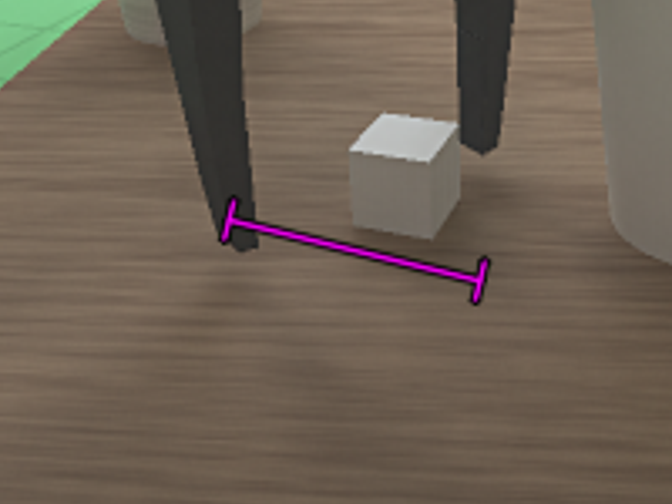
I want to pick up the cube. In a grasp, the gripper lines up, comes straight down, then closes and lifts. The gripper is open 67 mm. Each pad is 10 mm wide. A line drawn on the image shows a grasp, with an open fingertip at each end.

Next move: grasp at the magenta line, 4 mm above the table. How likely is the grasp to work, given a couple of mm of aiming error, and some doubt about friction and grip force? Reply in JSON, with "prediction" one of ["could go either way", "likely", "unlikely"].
{"prediction": "unlikely"}
